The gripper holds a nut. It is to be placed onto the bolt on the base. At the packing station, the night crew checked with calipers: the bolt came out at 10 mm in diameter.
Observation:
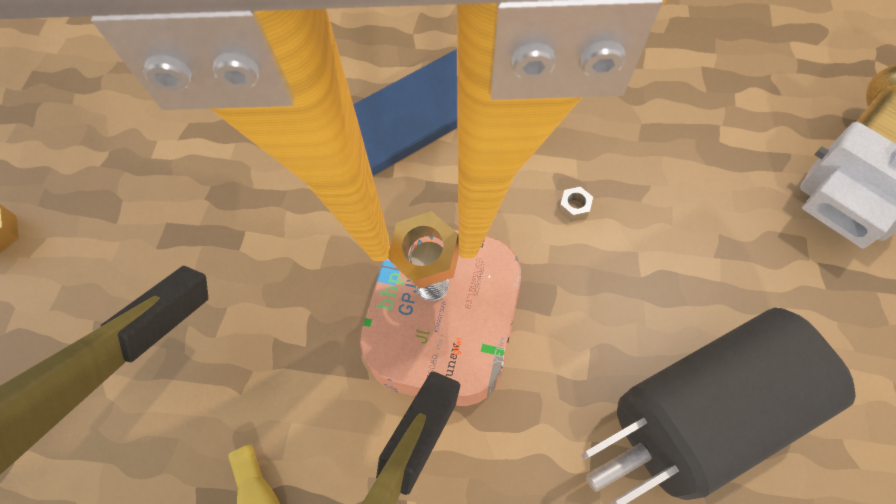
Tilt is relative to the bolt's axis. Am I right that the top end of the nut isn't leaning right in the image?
Yes
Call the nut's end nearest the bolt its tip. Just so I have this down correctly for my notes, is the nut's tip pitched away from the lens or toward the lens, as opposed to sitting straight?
Away
